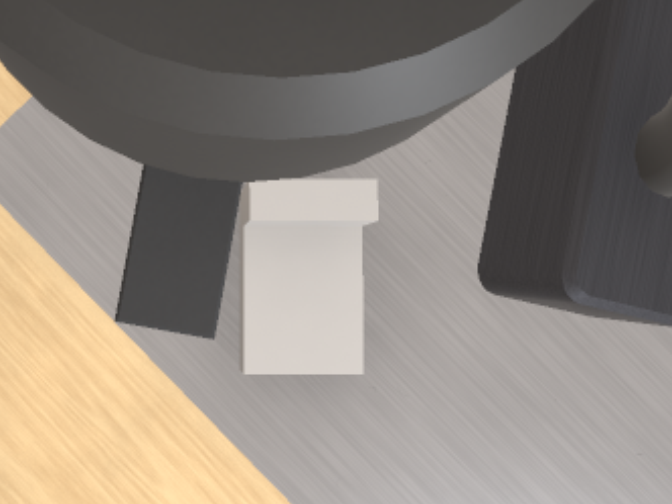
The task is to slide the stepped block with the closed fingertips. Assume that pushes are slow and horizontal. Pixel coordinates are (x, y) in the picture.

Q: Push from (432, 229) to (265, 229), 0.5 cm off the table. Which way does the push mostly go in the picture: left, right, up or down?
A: left

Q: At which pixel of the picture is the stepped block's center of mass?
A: (301, 265)

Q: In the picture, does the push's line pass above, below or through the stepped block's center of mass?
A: Above it

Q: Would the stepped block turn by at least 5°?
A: Yes
